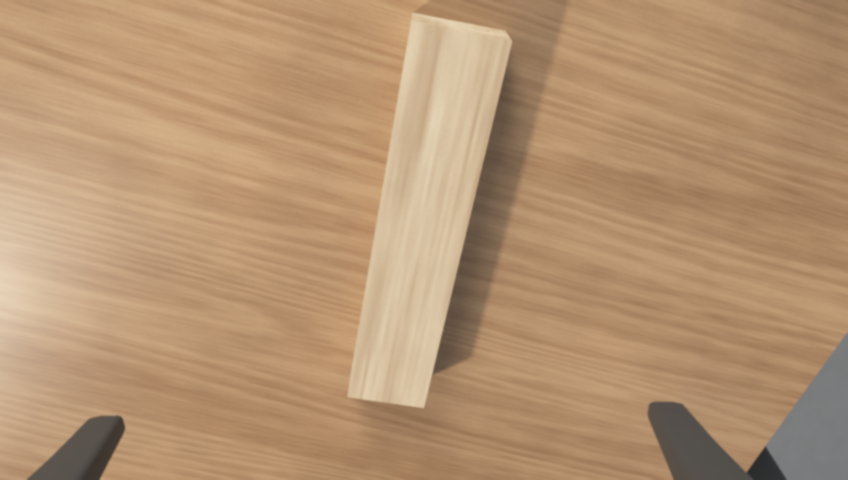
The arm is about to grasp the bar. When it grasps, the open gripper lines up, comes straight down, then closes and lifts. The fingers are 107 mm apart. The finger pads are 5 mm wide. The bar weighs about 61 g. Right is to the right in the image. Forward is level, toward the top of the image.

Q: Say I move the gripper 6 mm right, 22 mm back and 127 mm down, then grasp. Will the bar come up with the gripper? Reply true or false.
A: true

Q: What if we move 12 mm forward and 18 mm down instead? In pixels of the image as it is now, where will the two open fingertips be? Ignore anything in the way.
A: (145, 324) and (631, 312)
